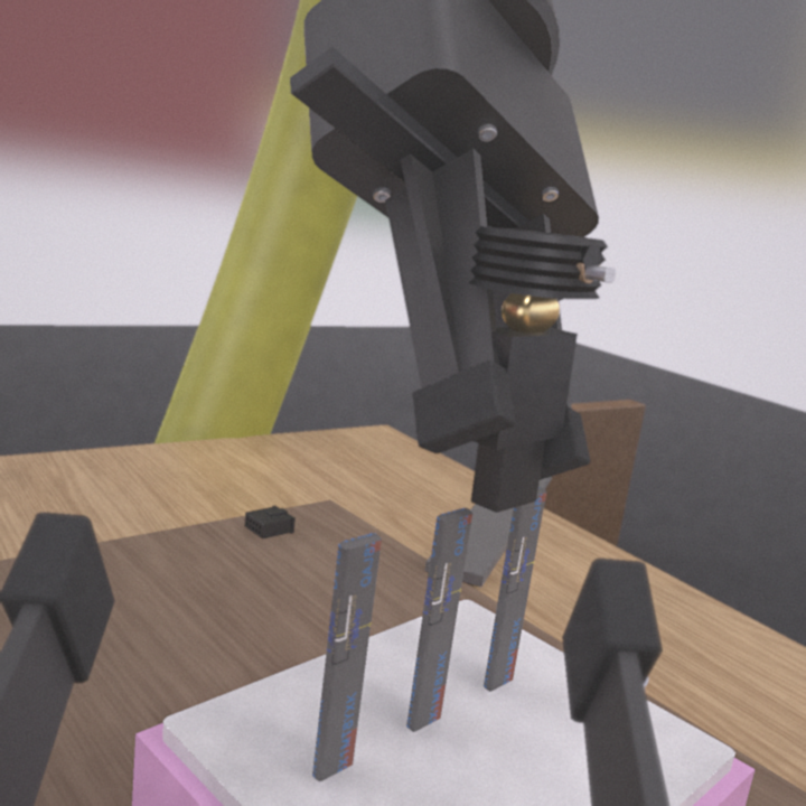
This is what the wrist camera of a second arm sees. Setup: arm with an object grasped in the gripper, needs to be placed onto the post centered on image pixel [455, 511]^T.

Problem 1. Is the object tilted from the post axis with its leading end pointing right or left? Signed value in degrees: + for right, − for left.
+1

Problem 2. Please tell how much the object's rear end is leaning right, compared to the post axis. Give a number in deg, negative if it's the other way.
-1

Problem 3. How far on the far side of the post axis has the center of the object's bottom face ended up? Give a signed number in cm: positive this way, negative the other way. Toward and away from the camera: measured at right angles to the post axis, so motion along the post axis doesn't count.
+0.33

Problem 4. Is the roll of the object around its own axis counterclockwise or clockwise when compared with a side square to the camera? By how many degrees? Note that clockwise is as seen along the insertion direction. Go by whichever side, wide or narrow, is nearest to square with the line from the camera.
clockwise, 36°

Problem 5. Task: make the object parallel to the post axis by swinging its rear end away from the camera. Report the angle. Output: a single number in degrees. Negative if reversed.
-1

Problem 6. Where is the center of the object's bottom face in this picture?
(503, 501)

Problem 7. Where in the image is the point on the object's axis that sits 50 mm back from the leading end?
(531, 306)

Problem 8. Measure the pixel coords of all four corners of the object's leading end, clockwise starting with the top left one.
(469, 502), (510, 491), (537, 501), (496, 513)

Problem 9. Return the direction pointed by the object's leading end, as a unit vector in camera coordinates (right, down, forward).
[-0.11, 0.97, 0.23]

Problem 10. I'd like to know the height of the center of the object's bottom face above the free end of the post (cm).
0.36 cm

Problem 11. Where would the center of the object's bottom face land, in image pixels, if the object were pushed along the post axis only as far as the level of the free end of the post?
(501, 514)
